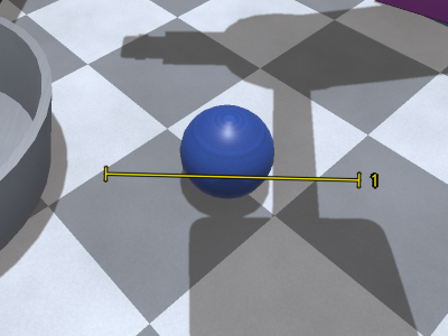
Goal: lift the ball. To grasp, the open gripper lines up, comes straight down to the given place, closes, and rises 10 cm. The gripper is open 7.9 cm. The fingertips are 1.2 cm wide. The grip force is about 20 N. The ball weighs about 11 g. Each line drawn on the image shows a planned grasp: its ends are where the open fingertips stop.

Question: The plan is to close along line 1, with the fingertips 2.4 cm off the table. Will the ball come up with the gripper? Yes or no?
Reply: No
